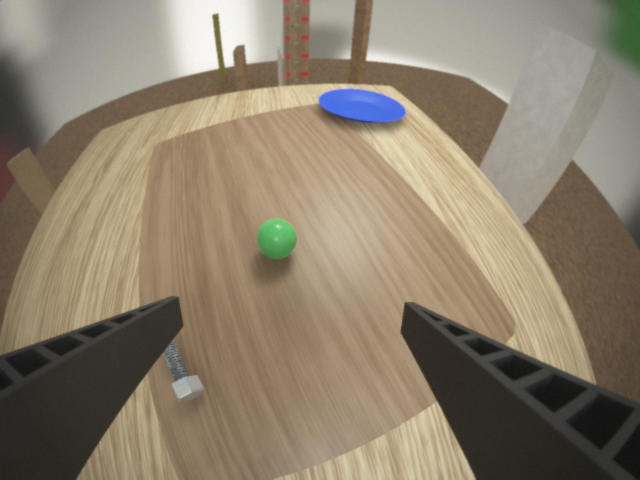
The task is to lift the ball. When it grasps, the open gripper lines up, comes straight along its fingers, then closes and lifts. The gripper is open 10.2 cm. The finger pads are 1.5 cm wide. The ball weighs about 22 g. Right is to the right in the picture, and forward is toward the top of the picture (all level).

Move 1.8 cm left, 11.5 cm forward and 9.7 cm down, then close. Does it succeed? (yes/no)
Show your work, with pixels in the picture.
Open fingertips: (235, 238) and (335, 240)
Their height above the table: 2.4 cm
Way in: clear.
The fingers overlap it by 1.6 cm from their tips.
Width at the pads: 3.9 cm
Once gripped, the pads press on it about 15° from head-on.
Weight: about 22 g
Center of mass: (276, 238)
The pads can hold that.
Answer: yes
